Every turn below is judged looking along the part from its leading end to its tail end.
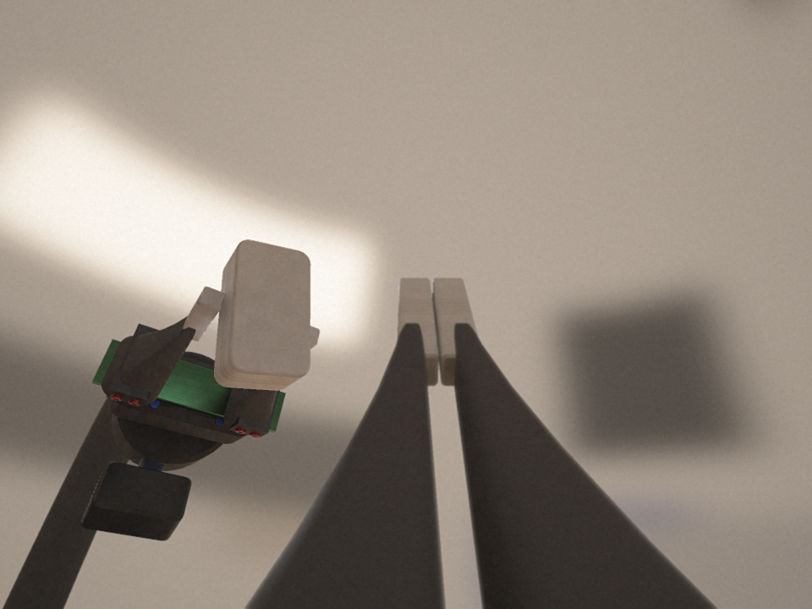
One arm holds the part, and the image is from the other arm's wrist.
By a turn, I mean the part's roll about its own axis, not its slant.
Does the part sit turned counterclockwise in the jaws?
Yes
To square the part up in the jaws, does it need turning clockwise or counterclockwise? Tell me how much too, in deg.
Clockwise, 14°
